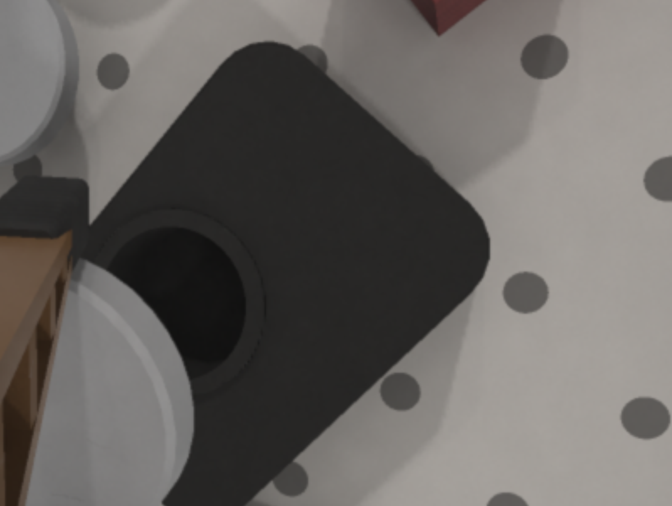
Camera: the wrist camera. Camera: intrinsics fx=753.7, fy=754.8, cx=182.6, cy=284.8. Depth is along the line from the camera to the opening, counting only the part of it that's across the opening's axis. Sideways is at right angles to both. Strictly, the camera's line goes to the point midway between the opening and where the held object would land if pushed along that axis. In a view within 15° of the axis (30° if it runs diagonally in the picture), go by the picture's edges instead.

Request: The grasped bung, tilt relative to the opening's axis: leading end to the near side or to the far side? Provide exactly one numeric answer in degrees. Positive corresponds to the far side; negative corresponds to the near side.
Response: -6
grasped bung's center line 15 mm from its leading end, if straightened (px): x=57, y=373
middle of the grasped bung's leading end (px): x=101, y=354
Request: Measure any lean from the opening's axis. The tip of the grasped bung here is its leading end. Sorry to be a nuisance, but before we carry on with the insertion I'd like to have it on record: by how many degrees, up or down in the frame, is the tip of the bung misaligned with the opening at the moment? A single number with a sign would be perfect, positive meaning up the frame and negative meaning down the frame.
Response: +10°
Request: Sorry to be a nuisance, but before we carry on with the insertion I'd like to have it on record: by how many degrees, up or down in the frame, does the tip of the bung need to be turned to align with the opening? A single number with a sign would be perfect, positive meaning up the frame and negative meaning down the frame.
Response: -10°
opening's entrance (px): x=171, y=304
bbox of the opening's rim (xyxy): [101, 227, 245, 380]
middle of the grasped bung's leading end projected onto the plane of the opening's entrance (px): x=173, y=324
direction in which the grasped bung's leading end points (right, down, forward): [0.36, -0.29, 0.88]
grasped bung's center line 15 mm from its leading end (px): x=56, y=392
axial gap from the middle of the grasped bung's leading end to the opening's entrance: 3.45 cm
